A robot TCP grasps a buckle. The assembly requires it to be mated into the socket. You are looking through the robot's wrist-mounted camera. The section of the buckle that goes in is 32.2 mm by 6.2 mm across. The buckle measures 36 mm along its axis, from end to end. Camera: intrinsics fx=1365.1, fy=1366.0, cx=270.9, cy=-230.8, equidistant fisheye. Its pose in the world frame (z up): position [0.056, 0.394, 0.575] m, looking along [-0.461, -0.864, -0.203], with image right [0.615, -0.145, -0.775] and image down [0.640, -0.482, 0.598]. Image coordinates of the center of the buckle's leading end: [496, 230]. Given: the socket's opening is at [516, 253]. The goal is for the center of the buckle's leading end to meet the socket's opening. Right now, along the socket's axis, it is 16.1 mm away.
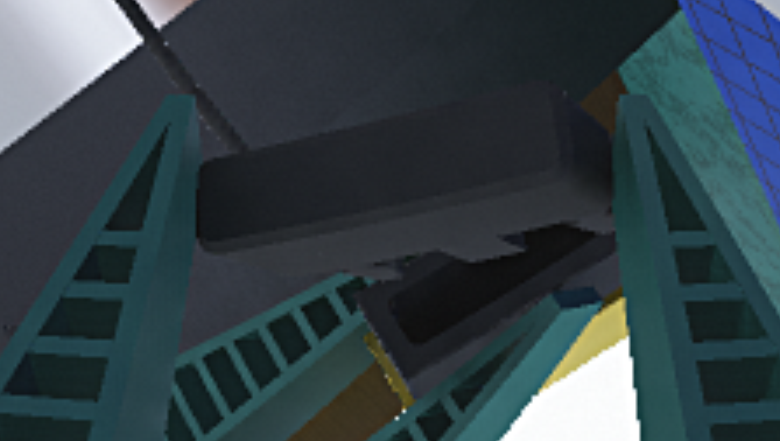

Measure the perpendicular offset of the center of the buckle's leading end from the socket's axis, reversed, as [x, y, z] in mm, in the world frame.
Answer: [-0.7, -0.3, -2.6]
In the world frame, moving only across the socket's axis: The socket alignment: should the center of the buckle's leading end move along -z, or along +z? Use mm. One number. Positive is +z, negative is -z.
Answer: -3
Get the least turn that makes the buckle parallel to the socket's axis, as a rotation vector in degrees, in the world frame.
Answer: [-17, -3, -3]
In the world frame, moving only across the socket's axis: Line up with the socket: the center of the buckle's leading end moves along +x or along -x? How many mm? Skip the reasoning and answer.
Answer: 1 mm -x
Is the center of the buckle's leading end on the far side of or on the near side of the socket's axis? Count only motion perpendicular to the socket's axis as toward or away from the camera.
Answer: near side
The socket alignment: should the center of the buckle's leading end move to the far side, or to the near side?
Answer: far side
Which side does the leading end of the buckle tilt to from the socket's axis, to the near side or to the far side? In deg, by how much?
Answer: 7.1 deg to the far side
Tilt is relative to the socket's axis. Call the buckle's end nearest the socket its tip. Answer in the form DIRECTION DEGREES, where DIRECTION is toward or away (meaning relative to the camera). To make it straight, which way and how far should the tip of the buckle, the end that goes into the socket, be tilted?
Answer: toward 7.1
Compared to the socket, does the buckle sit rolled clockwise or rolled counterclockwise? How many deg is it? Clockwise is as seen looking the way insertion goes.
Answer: 25.2 deg clockwise
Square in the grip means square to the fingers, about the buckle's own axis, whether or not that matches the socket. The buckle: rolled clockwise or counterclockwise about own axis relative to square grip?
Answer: counterclockwise
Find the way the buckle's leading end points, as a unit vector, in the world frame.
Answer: [0.20, -0.95, -0.25]
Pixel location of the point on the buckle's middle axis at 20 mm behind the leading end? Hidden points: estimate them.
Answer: [432, 200]
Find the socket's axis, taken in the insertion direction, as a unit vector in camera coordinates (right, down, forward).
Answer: [0.20, 0.61, 0.77]
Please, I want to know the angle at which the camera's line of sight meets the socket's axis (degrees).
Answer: 17.8
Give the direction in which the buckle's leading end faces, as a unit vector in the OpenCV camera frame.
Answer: [0.45, 0.44, 0.77]
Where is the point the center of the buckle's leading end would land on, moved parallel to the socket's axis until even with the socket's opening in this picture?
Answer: [503, 271]
